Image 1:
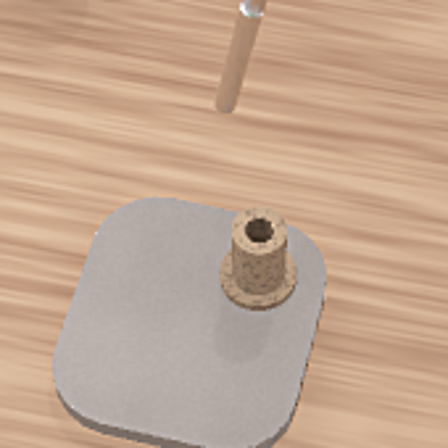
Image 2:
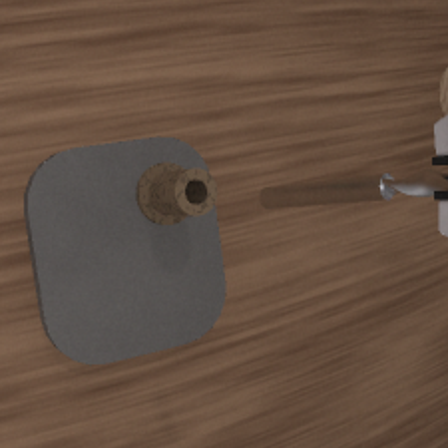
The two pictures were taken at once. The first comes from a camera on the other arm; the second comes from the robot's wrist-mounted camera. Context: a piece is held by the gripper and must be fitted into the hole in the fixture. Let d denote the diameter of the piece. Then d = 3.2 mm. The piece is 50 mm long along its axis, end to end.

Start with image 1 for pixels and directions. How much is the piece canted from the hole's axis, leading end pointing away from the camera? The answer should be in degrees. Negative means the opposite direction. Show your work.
Leading end at (224, 105)
20 mm back along its center line: (249, 17)
If it were straight, that would be at (223, 12)
The difference has a component of 3.1 px closer to the camera
At about 5.96 px/mm, that's 3.1 / 5.96 = 0.5 mm
Its back end leans asin(0.5 / 20) = 1° that way, so its leading end points farther from the camera
=> 1
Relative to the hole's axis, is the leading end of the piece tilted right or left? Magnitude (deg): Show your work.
Leading end at (224, 105)
20 mm back along its center line: (249, 17)
If it were straight, that would be at (223, 12)
The difference has a component of 26.2 px right
At about 7.61 px/mm, that's 26.2 / 7.61 = 3.4 mm
Its back end leans asin(3.4 / 20) = 10° that way, so its leading end points left
=> 10° left
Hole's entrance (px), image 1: (259, 230)
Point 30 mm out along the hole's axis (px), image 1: (262, 118)
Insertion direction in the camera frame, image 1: [-0.02, 0.45, 0.89]
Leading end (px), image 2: (266, 198)
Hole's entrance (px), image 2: (196, 192)
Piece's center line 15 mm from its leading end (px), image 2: (344, 190)
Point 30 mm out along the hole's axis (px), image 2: (285, 186)
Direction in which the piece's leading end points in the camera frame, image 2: [-0.43, 0.08, 0.90]
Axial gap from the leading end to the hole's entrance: 32.4 mm
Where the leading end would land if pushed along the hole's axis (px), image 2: (172, 201)
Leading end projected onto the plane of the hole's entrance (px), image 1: (226, 228)
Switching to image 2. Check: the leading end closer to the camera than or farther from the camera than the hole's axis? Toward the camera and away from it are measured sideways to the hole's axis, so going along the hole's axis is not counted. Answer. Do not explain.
Closer
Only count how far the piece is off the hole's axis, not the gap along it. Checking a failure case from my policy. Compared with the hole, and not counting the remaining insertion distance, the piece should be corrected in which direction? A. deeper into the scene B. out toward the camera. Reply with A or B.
A
